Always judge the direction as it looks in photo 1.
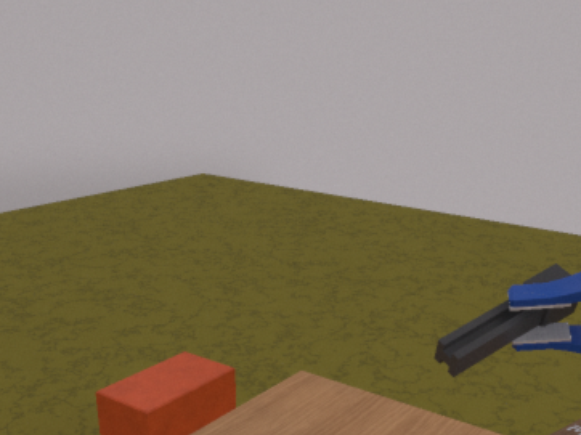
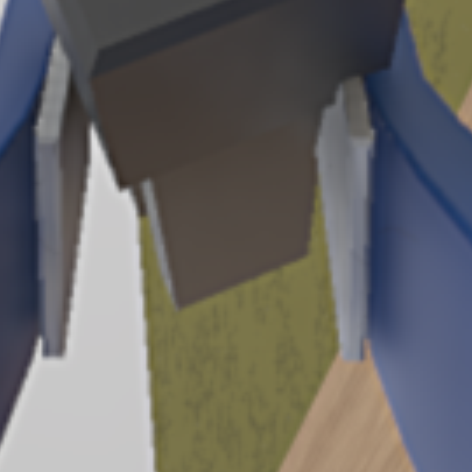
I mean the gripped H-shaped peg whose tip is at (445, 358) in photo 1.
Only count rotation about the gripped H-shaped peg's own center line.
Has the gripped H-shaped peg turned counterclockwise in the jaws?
No
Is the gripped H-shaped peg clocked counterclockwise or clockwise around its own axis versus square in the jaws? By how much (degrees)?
Clockwise, 22.8 degrees
